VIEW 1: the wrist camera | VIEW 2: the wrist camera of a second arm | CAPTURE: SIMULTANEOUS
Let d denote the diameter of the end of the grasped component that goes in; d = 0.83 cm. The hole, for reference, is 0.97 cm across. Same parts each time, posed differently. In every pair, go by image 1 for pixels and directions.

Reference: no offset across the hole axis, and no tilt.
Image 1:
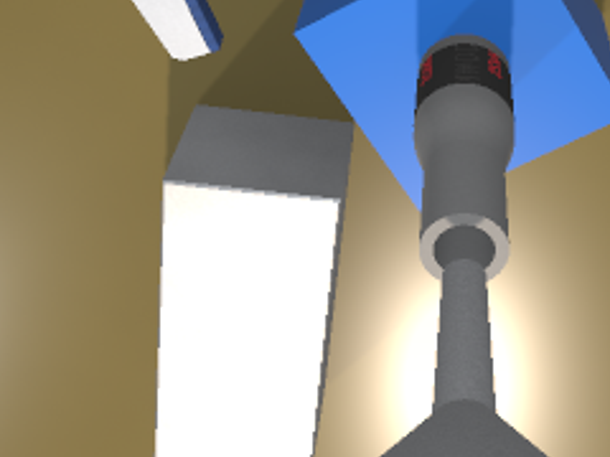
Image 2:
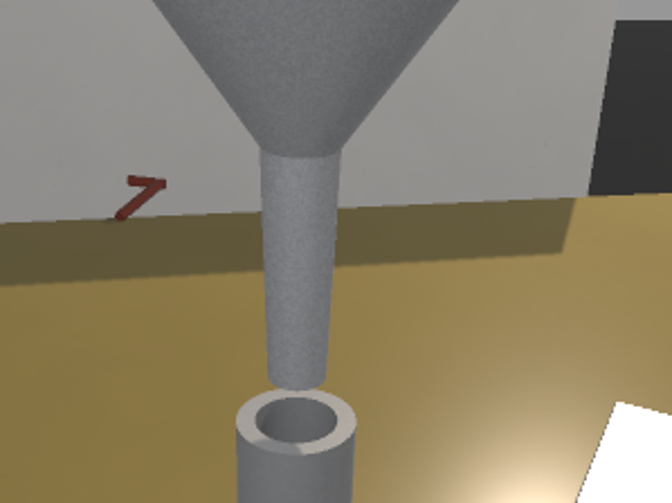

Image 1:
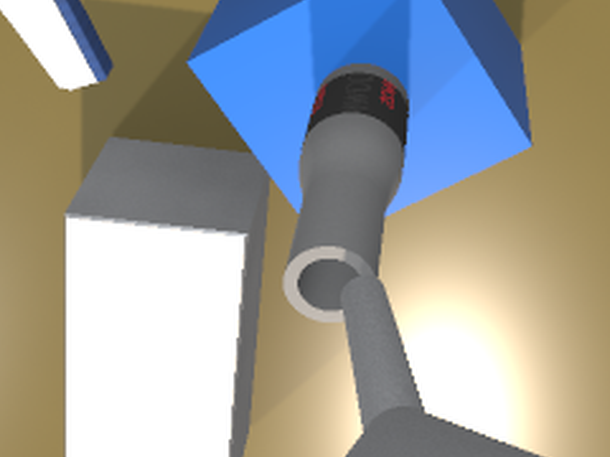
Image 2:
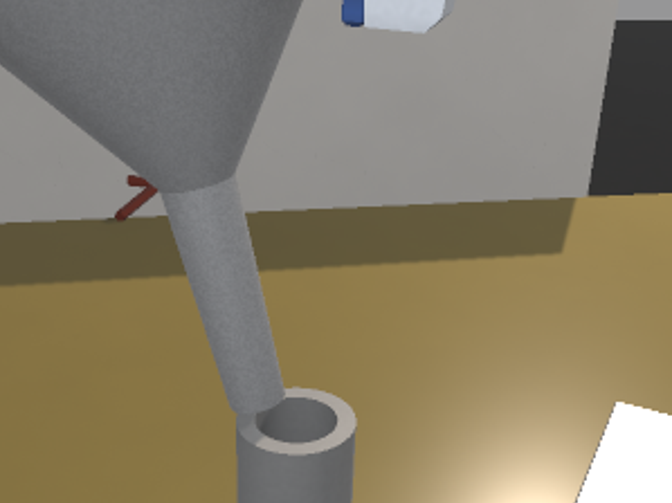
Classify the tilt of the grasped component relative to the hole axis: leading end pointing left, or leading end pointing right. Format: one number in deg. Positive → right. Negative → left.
-14

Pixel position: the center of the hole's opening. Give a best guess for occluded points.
(329, 285)

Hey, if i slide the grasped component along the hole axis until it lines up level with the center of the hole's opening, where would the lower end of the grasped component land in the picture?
(363, 287)

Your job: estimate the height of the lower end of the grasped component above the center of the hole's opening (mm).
1.3 mm

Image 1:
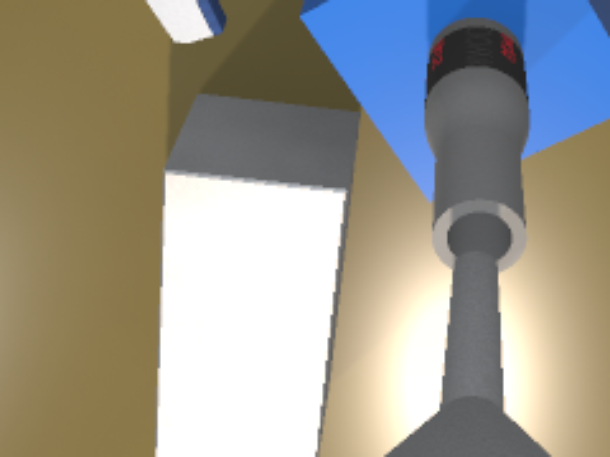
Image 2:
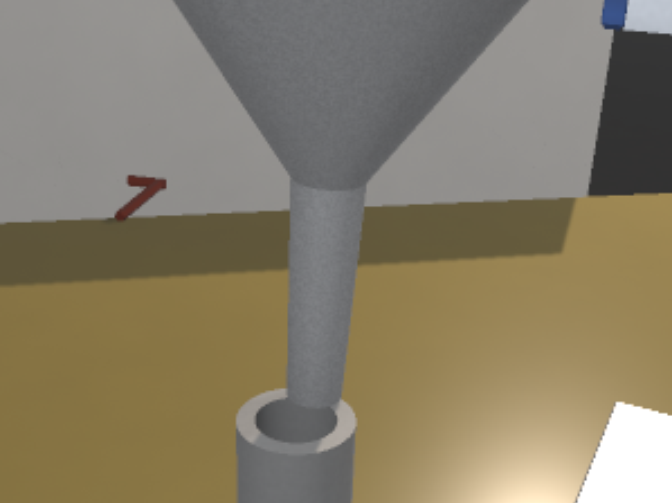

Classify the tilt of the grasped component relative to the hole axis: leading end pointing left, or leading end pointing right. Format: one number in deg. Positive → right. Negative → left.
+2

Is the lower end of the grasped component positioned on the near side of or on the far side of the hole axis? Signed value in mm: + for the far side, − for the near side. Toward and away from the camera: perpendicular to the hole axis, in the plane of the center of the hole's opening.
+4.8

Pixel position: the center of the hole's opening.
(479, 238)

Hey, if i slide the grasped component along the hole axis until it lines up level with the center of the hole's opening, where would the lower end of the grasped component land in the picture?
(475, 264)

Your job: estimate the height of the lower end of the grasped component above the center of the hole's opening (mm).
0.8 mm

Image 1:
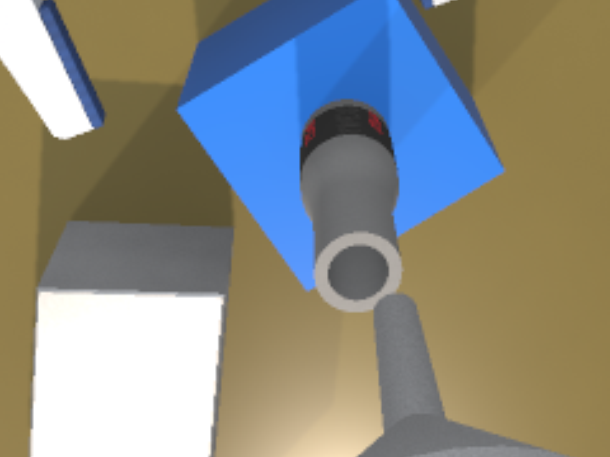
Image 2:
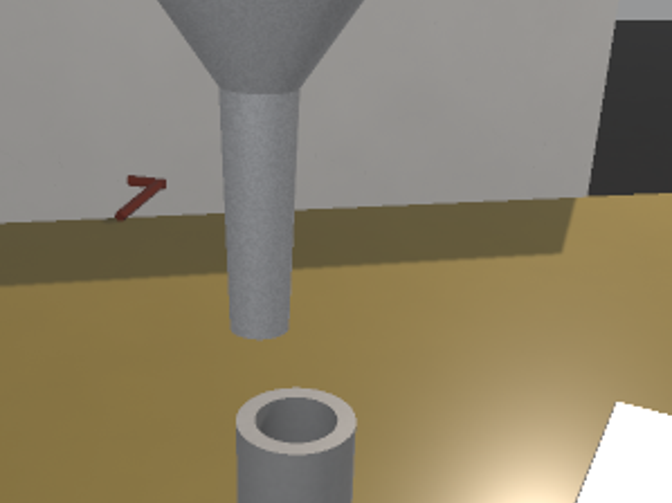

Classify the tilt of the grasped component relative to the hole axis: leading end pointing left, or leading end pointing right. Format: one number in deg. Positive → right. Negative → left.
-1

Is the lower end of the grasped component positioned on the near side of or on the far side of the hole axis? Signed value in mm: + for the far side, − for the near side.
+1.4

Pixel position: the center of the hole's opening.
(358, 272)

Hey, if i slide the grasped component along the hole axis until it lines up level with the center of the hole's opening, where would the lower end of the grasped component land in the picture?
(389, 275)

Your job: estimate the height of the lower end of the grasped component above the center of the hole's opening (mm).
10.7 mm

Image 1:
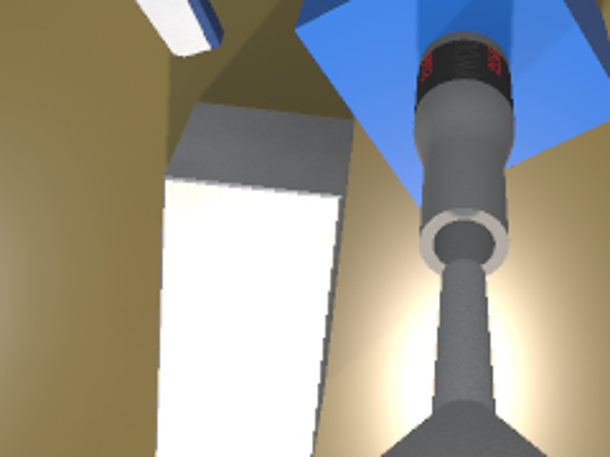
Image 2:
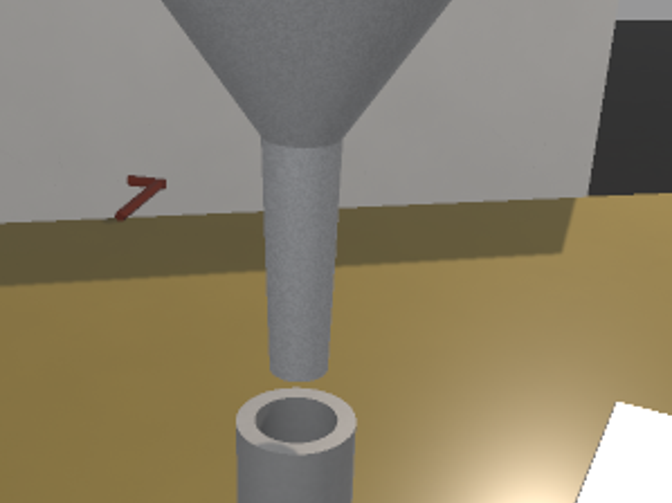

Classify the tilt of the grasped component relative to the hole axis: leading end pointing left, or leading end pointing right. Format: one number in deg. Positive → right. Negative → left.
0

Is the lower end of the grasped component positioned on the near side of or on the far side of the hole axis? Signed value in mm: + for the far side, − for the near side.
+0.4

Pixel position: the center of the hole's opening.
(464, 245)

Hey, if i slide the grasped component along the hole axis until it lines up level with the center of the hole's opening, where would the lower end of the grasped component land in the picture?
(463, 247)

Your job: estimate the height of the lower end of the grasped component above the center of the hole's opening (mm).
6.9 mm
